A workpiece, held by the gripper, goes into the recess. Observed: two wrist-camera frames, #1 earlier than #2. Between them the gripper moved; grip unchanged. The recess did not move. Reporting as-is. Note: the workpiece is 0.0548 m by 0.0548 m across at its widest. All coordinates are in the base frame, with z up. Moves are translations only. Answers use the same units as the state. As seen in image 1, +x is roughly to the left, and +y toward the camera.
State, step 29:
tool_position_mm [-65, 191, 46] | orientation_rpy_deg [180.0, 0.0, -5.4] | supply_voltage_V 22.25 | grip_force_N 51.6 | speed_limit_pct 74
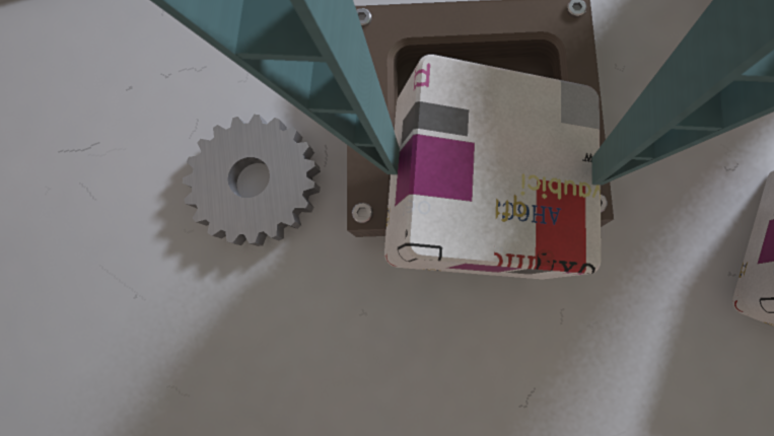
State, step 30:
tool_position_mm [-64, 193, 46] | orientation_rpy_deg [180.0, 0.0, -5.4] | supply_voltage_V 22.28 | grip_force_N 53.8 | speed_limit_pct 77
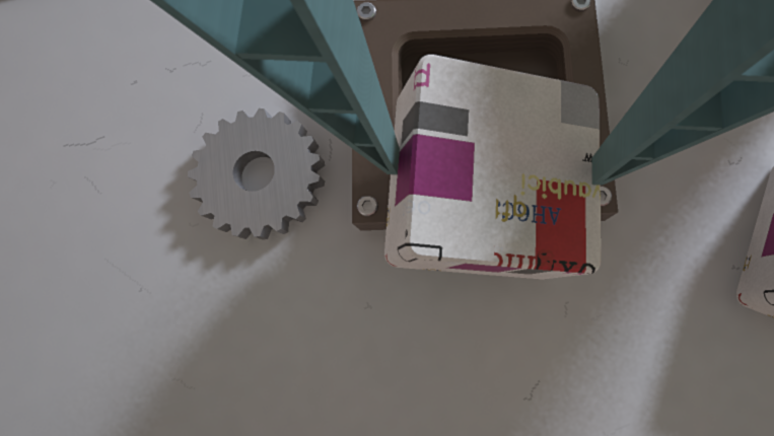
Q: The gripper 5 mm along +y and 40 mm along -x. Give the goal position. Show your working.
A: Now at [-64, 193, 46]
Move by [-40, 5, 0]
x: -64 - 40 = -104
y: 193 + 5 = 198
z: 46 + 0 = 46
So: [-104, 198, 46]

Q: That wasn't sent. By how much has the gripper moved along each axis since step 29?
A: [1, 2, 0]
